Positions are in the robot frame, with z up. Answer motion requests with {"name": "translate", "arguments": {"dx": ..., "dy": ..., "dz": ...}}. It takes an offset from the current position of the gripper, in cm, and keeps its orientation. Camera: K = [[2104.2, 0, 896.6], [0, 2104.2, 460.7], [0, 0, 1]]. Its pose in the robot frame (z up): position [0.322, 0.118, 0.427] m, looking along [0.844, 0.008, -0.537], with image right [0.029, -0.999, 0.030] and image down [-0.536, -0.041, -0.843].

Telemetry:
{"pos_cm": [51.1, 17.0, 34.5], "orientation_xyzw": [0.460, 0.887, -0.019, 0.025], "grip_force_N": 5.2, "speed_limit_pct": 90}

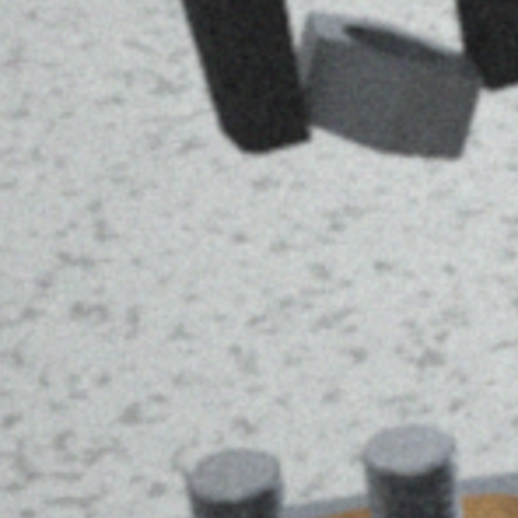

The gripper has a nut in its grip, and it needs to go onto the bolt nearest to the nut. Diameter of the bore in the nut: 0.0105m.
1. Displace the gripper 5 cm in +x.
{"name": "translate", "arguments": {"dx": 5.0, "dy": 0.0, "dz": 0.0}}

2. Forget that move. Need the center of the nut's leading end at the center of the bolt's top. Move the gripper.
{"name": "translate", "arguments": {"dx": 0.0, "dy": 0.0, "dz": -3.7}}
